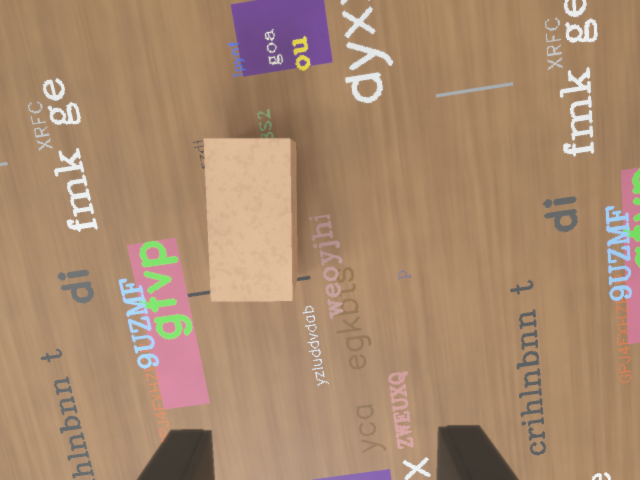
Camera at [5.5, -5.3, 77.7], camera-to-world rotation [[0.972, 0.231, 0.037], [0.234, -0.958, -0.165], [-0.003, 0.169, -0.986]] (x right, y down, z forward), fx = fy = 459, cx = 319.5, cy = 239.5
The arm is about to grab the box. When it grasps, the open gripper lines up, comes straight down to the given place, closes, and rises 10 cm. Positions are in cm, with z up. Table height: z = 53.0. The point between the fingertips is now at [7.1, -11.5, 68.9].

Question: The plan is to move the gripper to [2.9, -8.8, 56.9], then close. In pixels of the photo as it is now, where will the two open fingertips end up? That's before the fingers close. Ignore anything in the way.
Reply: [197, 223] and [299, 221]

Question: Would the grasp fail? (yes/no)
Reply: no
